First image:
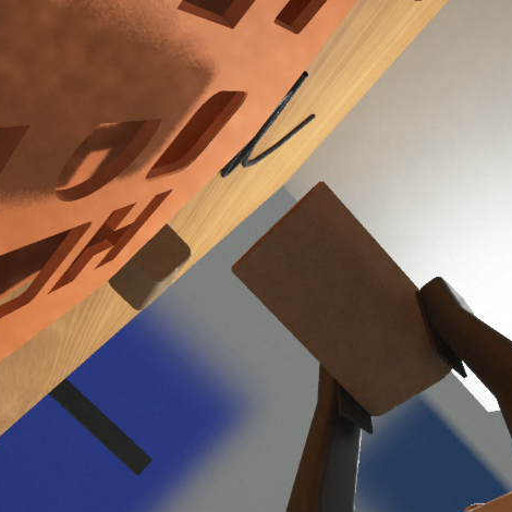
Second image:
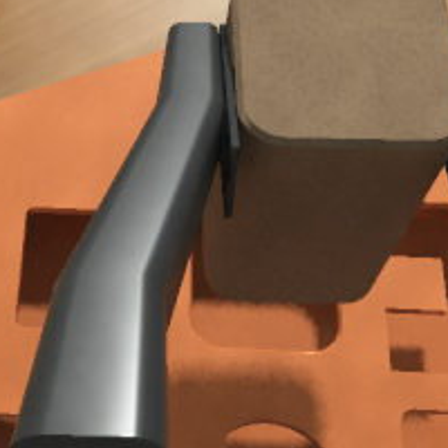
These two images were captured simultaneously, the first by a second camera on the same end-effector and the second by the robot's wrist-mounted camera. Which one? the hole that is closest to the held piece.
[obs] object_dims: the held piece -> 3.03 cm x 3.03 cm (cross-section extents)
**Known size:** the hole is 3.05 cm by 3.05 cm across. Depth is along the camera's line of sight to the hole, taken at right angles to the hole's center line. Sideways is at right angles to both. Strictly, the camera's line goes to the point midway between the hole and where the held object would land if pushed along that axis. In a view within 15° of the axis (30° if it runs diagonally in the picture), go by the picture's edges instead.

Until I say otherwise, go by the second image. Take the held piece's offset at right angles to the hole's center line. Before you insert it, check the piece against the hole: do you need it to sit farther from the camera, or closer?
Farther

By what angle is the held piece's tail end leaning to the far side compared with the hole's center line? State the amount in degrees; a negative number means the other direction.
1

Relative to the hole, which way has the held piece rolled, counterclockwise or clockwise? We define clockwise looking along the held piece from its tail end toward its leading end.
counterclockwise

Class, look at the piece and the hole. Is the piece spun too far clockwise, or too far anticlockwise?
anticlockwise
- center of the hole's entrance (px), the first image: [198, 136]
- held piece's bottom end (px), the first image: [276, 223]
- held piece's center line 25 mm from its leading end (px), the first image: [336, 287]
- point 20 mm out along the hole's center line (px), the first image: [249, 191]
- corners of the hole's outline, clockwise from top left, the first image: [212, 92], [251, 93], [187, 168], [139, 183]
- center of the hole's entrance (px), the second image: [264, 275]
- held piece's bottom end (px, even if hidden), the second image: [284, 224]
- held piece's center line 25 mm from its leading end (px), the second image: [305, 161]
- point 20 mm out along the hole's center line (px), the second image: [276, 240]
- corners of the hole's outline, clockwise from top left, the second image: [192, 205], [332, 211], [342, 352], [190, 344]
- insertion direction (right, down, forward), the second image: [0.01, 0.53, 0.85]
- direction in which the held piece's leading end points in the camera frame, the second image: [0.00, 0.55, 0.83]
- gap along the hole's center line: 31.5 mm
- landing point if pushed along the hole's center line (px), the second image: [264, 282]
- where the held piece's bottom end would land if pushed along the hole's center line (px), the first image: [196, 136]

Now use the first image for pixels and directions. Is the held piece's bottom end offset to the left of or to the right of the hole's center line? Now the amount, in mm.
0.4 mm left
